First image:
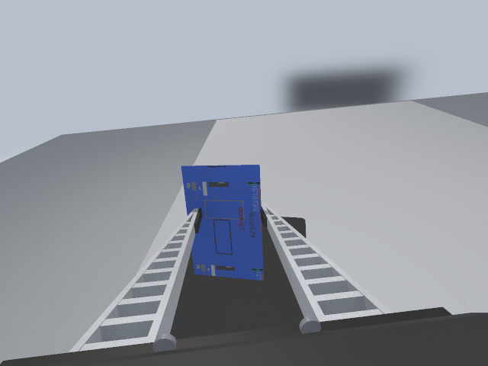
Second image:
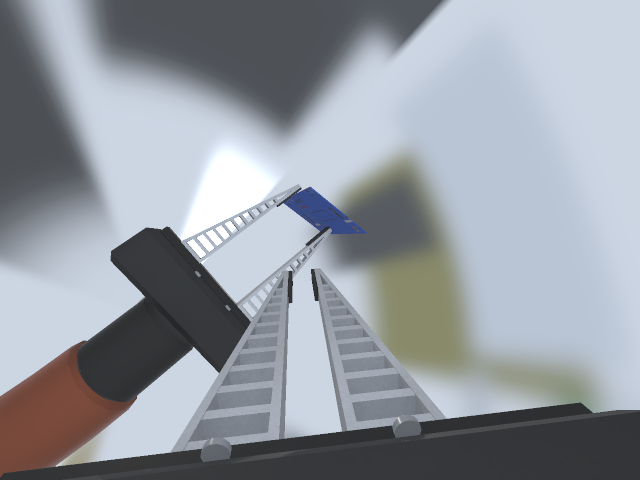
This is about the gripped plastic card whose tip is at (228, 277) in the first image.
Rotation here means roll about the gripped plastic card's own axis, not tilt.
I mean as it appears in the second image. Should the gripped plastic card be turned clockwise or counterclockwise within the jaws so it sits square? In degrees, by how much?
clockwise, 17°
